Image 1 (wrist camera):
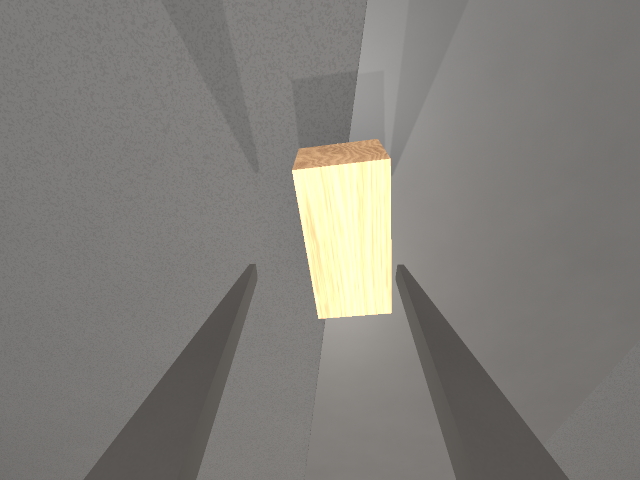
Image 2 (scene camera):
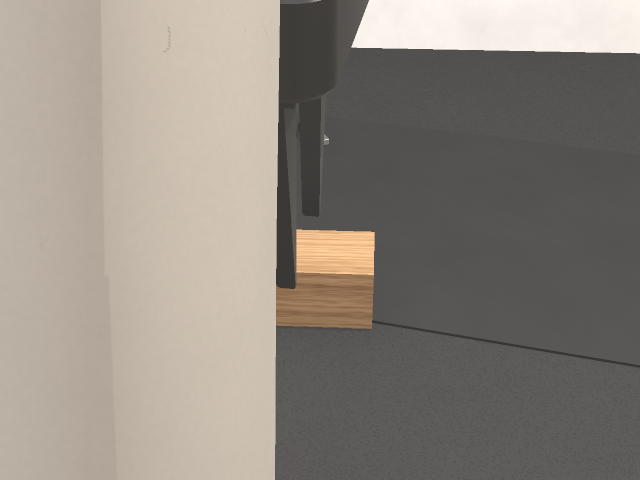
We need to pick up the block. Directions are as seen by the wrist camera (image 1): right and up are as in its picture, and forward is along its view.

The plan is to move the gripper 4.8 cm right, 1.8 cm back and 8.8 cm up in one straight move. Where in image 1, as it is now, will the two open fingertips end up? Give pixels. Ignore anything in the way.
(356, 76) and (516, 75)

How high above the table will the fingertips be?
1.7 cm

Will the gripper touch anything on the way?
Yes.

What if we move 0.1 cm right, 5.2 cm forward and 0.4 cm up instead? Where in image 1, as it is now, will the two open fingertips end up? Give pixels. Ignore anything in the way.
(273, 256) and (378, 256)

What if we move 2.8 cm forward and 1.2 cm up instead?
(266, 246) and (384, 246)
